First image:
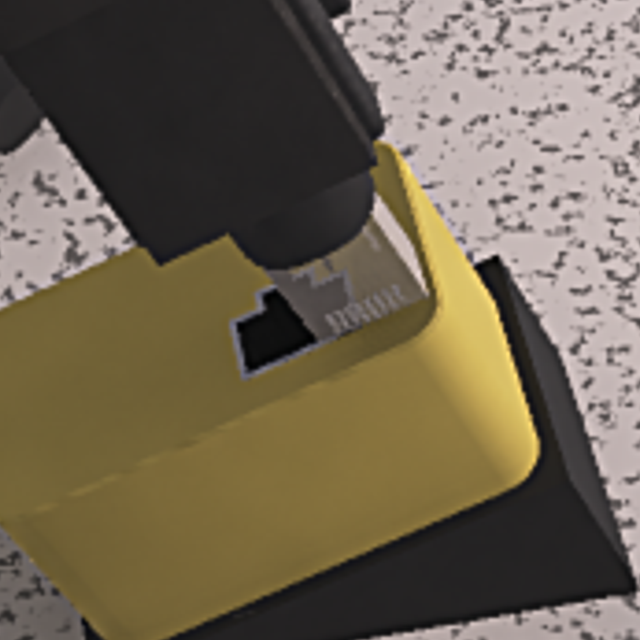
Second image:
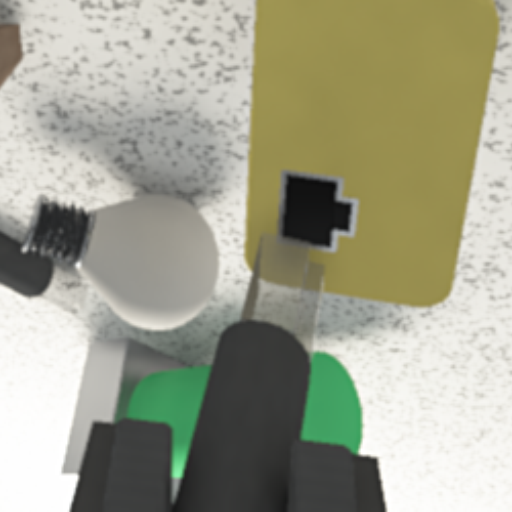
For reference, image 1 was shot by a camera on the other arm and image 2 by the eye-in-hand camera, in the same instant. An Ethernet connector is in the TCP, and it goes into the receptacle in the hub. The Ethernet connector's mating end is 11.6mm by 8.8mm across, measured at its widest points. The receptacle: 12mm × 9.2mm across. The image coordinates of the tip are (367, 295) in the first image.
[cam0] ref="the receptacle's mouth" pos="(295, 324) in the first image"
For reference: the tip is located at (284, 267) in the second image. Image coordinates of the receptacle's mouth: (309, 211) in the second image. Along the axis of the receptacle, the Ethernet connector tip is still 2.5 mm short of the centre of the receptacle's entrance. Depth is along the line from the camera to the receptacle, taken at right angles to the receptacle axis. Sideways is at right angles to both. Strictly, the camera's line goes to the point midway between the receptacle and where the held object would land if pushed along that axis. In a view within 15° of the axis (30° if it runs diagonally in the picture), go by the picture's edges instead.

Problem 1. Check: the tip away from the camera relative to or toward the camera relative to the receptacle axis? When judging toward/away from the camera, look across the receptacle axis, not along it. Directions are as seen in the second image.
away

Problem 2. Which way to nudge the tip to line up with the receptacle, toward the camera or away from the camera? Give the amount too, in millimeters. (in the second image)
toward, 8 mm

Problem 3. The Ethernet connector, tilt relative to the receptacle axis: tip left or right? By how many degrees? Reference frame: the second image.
right, 5°

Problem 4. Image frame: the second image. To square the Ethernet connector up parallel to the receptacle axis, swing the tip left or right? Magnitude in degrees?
left, 5°
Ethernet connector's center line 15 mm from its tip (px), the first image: (308, 214)
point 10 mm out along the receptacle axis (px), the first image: (252, 265)
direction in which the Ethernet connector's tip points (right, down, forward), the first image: [0.39, 0.51, 0.77]
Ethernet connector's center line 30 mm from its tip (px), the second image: (239, 476)
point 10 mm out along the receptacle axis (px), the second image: (305, 267)
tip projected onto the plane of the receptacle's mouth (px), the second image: (285, 254)
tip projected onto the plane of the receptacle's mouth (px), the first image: (377, 310)
